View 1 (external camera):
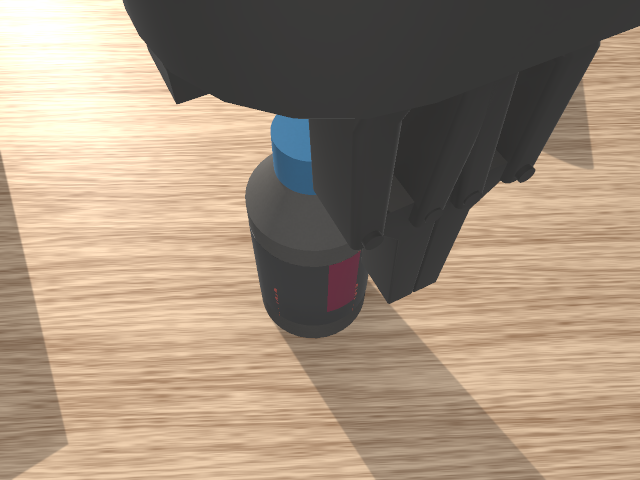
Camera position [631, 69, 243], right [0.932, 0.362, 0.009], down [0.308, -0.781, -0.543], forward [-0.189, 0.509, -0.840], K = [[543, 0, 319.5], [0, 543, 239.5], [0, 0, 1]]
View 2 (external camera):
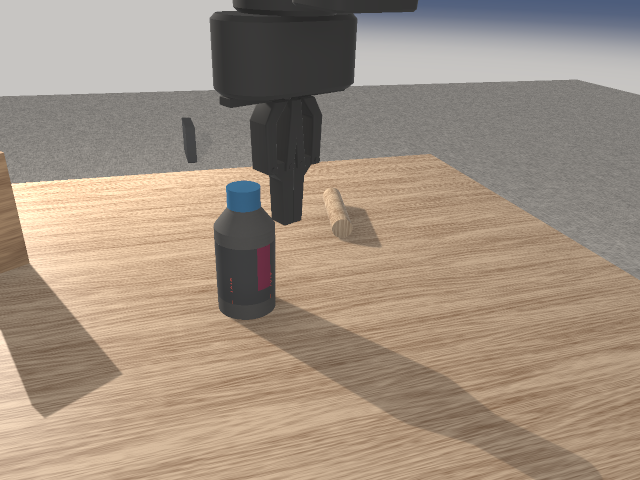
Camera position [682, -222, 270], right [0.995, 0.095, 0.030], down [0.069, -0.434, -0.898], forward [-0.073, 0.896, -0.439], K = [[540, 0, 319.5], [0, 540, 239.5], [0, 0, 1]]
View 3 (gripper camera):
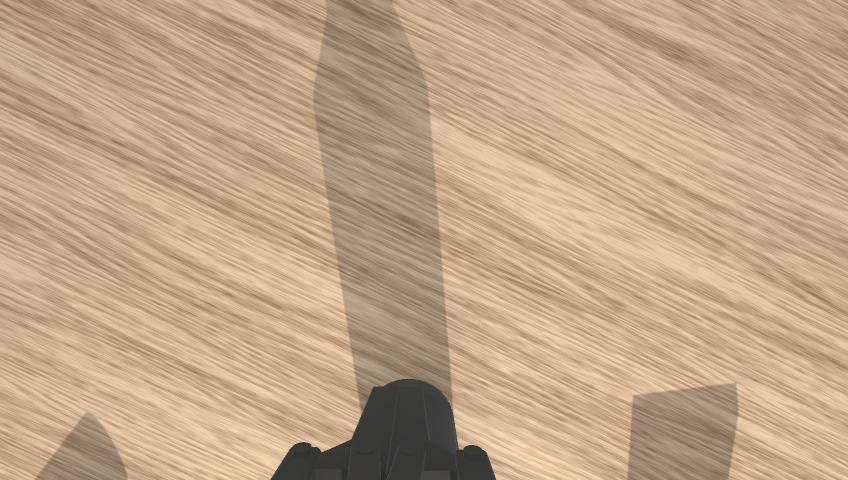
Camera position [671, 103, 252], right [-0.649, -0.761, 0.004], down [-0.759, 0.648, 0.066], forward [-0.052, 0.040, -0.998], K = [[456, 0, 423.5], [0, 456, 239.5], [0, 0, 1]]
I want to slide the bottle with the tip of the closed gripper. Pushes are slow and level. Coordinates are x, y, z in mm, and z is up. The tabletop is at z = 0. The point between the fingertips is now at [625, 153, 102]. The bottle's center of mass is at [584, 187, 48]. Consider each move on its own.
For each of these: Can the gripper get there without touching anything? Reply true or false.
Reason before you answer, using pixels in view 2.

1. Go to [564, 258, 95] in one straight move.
Path of the gripper's tip: [286, 219] to [239, 178]
Height above the table: 102 mm to 95 mm
After 34 mm, a finger hits the bottle at [256, 189].
Answer: false

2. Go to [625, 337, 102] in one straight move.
Path of the gripper's tip: [286, 219] to [312, 150]
Height above the table: 102 mm to 102 mm
Nothing is in the way.
Answer: true

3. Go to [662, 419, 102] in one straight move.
Path of the gripper's tip: [286, 219] to [350, 133]
Height above the table: 102 mm to 102 mm
Nothing is in the way.
Answer: true

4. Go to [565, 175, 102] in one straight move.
Path of the gripper's tip: [286, 219] to [217, 203]
Height above the table: 102 mm to 102 mm
After 34 mm, a finger hits the bottle at [250, 191].
Answer: false
